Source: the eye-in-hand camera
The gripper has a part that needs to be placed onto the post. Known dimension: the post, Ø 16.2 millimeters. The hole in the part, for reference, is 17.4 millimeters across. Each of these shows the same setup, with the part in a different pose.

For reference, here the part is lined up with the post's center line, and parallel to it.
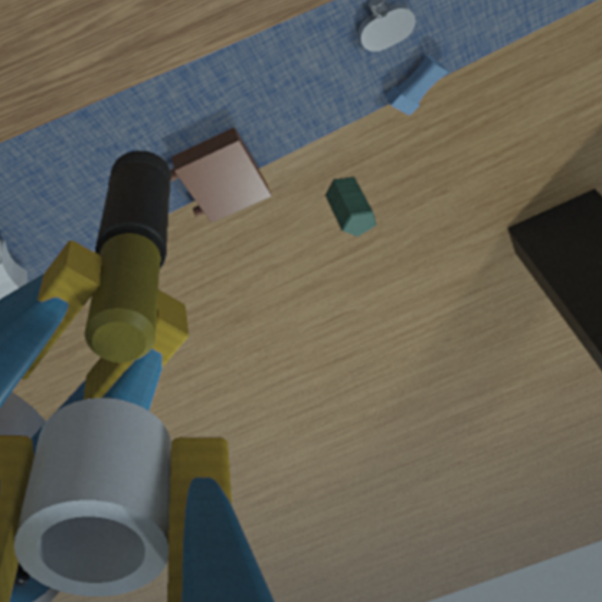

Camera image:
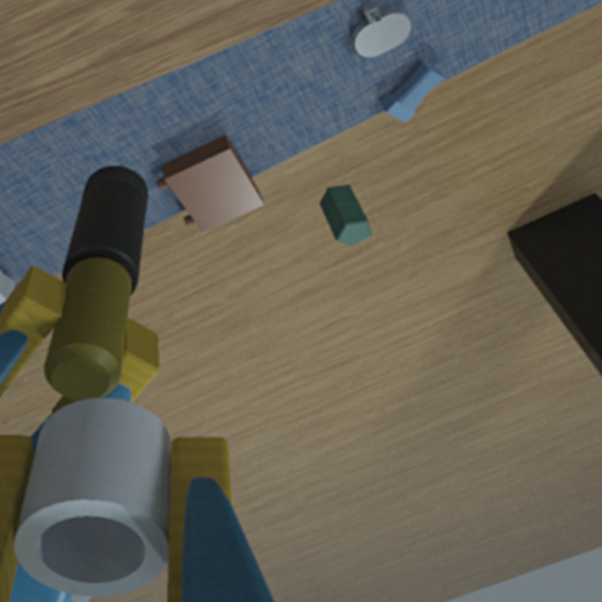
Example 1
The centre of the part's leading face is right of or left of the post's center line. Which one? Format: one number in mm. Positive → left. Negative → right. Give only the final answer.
-6.9

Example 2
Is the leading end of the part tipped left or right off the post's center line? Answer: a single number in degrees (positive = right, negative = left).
0

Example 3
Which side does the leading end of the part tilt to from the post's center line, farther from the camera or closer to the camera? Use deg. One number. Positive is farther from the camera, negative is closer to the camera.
0

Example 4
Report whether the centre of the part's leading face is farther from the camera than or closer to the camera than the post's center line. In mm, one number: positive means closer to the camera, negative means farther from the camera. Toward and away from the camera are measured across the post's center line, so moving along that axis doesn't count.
-0.2
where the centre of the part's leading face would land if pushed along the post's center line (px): [113, 385]

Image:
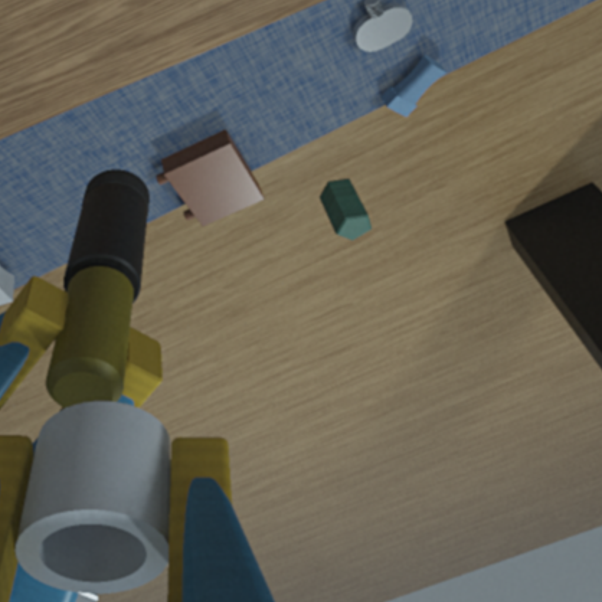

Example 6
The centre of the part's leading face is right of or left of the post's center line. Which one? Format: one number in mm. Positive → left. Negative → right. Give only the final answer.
-5.6

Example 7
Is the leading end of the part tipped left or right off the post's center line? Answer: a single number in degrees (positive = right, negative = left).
-1

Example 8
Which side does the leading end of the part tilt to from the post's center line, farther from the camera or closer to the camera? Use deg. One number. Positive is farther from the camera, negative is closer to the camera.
-3

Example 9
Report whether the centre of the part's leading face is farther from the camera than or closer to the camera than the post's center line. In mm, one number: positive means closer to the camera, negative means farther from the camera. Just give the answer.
1.0
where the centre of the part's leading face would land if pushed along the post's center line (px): [111, 393]
